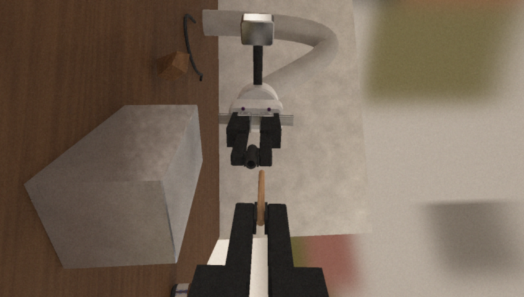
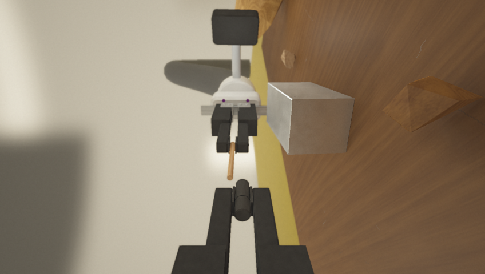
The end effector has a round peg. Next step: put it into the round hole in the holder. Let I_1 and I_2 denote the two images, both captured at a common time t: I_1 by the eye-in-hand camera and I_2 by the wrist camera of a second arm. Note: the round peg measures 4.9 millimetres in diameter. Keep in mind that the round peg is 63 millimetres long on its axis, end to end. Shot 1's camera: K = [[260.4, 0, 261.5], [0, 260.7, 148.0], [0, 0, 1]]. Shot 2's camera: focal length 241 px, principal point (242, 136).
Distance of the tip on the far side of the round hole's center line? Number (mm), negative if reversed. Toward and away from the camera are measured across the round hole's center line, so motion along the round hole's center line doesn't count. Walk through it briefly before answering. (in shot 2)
Shot 2: tip at (230, 177), round hole at (242, 184)
Shot 1: tip at (261, 172), round hole at (250, 164)
Let g be the gap along the axis, d the offset away from shot 2's camera, and s the offset to the right in shot 2
s ≈ -9.5 mm
In shot 2 it looks 5.0 mm out along the axis: 0.57 g - 0.82 d - 0.04 s = 5.0
In shot 1 it looks 5.9 mm out along the axis: 0.45 g + 0.88 d + 0.13 s = 5.9
Solving: g = 11.4 mm, d = 2.3 mm
Final answer: 2.3
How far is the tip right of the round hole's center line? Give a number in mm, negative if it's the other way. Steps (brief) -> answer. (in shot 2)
Tip at (230, 177), round hole at (242, 184)
Gap along the axis ≈ 11.3 mm
Pushed straight in, it lands at (229, 186)
Its miss has a component of 13.1 px left
Scale that way ≈ 1.38 px/mm
Offset = 13.1 / 1.38 = 9.5 mm
Final answer: -9.5
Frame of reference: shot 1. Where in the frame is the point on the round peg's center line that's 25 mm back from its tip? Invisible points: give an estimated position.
(261, 188)
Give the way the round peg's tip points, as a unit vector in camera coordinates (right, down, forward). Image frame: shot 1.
[0.01, -0.40, 0.92]
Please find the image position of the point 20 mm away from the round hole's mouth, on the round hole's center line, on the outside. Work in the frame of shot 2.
(242, 170)
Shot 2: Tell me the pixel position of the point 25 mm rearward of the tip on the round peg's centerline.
(231, 161)
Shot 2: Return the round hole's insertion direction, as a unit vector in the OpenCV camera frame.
[0.00, 0.40, -0.92]
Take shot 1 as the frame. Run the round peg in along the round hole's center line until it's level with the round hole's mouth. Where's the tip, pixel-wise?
(261, 166)
